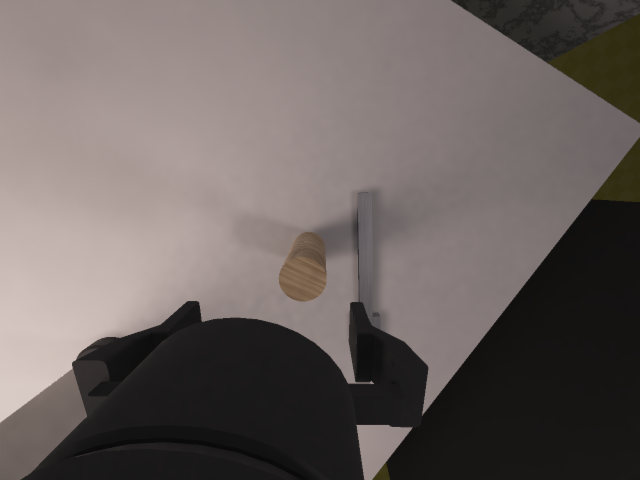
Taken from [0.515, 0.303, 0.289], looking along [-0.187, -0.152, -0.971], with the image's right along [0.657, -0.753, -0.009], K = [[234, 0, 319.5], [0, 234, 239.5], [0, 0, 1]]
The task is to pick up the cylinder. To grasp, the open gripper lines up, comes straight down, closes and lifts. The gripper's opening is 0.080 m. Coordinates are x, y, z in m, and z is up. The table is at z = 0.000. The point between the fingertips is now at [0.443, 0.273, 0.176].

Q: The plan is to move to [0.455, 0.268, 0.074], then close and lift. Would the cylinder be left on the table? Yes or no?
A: No

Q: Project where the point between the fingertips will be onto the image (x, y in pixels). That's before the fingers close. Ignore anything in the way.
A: [308, 254]

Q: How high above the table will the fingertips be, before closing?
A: 0.074 m
